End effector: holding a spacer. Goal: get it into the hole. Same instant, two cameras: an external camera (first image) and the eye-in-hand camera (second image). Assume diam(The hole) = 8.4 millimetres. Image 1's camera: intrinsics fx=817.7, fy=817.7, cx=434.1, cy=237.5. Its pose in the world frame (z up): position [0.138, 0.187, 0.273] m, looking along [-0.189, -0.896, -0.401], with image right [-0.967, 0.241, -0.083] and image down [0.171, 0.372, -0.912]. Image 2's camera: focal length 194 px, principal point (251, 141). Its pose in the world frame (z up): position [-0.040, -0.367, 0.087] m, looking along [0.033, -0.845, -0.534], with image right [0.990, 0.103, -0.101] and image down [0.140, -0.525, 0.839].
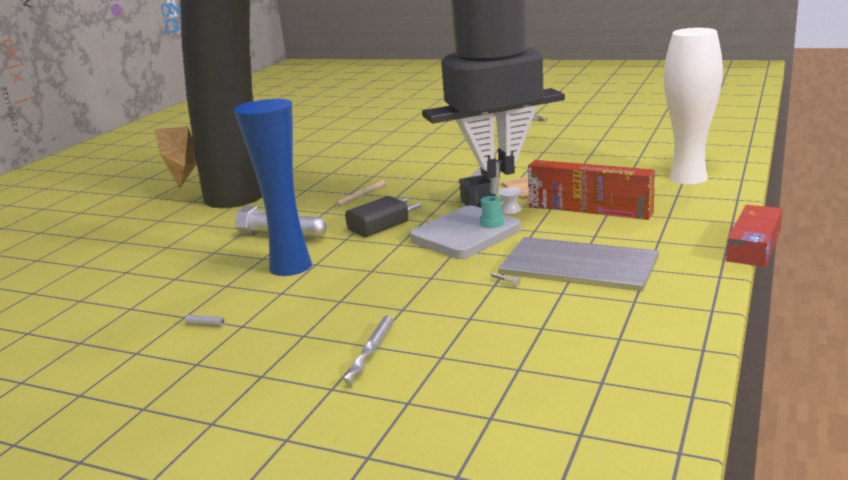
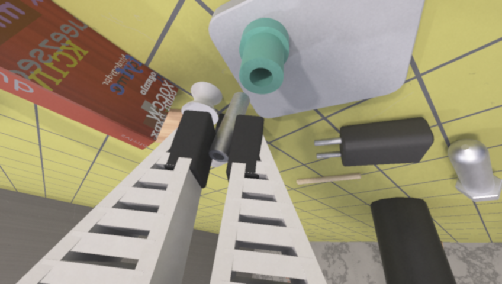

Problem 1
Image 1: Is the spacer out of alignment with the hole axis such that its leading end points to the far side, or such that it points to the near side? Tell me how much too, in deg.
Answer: far side, 1 degree
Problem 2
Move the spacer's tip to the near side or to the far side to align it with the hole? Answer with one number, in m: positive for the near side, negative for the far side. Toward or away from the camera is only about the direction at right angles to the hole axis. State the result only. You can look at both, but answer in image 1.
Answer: 0.0116
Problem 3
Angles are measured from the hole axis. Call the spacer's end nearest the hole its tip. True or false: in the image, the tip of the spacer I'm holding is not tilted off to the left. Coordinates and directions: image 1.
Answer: False
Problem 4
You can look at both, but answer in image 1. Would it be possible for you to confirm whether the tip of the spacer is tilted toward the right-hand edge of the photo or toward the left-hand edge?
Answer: It is tilted toward the left-hand edge.
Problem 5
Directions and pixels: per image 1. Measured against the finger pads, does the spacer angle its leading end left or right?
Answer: left
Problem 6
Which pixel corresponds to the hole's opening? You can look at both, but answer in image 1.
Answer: (490, 199)
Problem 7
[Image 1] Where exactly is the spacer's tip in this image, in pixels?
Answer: (494, 192)
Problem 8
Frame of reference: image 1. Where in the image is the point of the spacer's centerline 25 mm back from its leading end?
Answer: (497, 163)
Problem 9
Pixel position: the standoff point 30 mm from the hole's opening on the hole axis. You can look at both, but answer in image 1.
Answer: (488, 164)
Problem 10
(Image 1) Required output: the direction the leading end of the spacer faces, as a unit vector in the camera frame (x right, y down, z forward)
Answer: [-0.07, 0.90, 0.42]
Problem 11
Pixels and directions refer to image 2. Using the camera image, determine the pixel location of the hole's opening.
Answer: (261, 77)
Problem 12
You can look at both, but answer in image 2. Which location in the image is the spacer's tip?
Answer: (241, 98)
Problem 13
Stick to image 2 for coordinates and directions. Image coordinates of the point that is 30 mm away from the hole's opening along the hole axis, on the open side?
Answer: (252, 150)
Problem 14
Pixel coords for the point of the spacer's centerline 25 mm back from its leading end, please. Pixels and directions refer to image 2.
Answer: (221, 149)
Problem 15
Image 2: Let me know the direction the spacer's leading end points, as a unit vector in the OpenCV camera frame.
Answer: [0.23, -0.78, 0.58]
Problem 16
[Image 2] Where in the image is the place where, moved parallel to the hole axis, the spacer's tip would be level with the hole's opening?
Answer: (242, 96)
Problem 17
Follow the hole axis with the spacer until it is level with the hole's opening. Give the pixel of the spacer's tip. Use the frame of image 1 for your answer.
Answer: (494, 194)
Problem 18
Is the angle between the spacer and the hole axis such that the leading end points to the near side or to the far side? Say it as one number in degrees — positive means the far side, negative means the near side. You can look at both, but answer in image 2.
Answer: 3
